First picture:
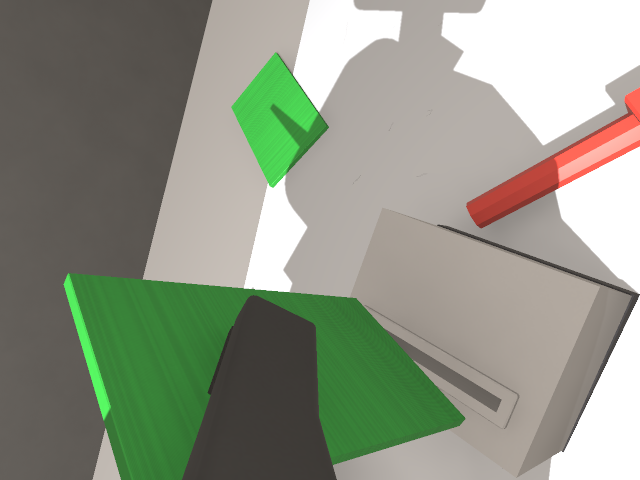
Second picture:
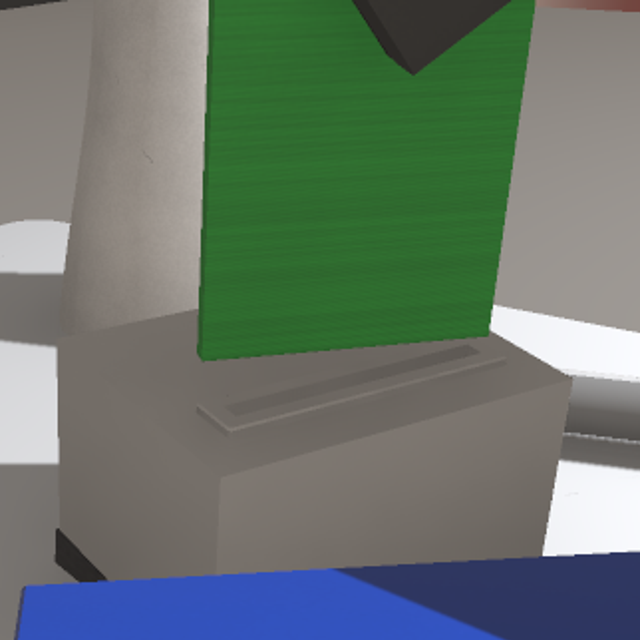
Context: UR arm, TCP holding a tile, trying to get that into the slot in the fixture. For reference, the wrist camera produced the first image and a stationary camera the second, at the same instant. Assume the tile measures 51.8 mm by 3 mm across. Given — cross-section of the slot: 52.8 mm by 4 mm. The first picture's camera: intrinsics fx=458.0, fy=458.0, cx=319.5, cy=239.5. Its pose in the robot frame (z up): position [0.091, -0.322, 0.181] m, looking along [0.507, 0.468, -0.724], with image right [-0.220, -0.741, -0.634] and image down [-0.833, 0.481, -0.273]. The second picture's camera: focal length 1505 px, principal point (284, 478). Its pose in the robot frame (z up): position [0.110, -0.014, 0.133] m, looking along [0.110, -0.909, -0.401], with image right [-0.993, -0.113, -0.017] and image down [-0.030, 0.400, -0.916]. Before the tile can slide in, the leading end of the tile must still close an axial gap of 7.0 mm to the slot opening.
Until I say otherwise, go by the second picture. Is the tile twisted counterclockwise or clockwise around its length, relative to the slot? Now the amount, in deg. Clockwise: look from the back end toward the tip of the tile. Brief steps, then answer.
Across its tip, its midline runs from (199, 358) to (485, 333)
Matched to the slot, that would run from (216, 376) to (463, 317)
So it's rolled about 16° clockwise
Answer: 16 degrees clockwise
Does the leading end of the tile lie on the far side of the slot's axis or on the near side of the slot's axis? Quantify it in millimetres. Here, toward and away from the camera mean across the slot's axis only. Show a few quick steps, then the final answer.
The second picture: tip at (346, 345), slot at (358, 378)
The first picture: tip at (402, 354), slot at (422, 358)
Let g be the gap along the axis, d the offset away from the second picture's camera, and s the offset to the right in the second picture
s ≈ -2.5 mm
In the second picture it looks 5.3 mm out along the axis: 0.9 g + 0.44 d = 5.3
In the first picture it looks 6.1 mm out along the axis: 0.52 g - 0.81 d - 0.28 s = 6.1
Solving: g = 7.0 mm, d = -2.2 mm
Answer: 2.2 mm to the near side
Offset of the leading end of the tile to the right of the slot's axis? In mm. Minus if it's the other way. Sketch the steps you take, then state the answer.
Tip at (346, 345), slot at (358, 378)
Gap along the axis ≈ 7.0 mm
Pushed straight in, it lands at (343, 382)
Its miss has a component of 14.7 px left
Scale that way ≈ 5.8 px/mm
Offset = 14.7 / 5.8 = 2.5 mm
Answer: -2.5
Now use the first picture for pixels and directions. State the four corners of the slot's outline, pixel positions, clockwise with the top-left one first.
(365, 317), (501, 399), (496, 412), (361, 327)
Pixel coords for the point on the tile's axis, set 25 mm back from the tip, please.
(351, 357)
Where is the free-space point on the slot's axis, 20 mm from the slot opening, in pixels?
(386, 361)
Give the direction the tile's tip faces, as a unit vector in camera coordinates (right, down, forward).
[0.69, 0.15, 0.71]
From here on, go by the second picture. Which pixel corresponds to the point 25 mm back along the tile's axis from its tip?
(359, 204)
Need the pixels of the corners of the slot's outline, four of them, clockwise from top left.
(222, 406), (467, 344), (481, 352), (235, 416)
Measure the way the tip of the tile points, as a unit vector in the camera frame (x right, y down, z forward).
[-0.06, 0.86, 0.50]
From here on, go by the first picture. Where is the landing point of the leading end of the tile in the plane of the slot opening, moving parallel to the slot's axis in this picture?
(414, 354)
